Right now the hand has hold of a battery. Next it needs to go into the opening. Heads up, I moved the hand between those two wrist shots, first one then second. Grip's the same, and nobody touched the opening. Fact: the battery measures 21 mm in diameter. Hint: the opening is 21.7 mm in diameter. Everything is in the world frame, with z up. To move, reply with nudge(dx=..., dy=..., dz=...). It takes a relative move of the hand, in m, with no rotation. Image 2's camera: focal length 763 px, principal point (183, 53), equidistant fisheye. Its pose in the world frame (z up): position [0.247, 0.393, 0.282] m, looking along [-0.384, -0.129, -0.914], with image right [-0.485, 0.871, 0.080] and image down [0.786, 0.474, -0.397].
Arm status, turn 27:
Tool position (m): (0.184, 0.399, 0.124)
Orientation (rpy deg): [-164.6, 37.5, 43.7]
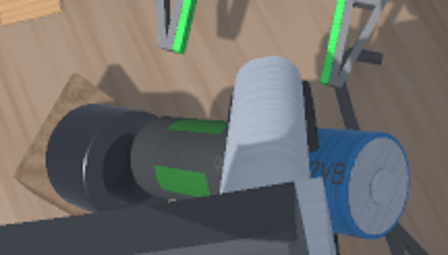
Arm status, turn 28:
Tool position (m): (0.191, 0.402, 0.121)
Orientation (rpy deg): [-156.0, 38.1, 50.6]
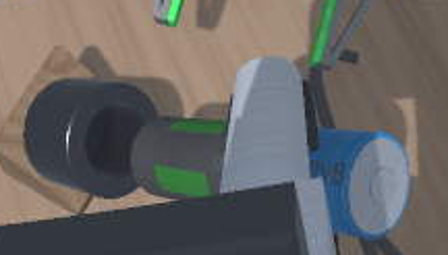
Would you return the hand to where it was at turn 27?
nudge(dx=-0.007, dy=-0.003, dz=0.003)
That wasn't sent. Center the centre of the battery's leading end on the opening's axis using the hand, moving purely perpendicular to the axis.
nudge(dx=-0.002, dy=0.001, dz=-0.001)
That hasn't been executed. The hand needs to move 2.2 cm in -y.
nudge(dx=0.000, dy=-0.022, dz=0.000)
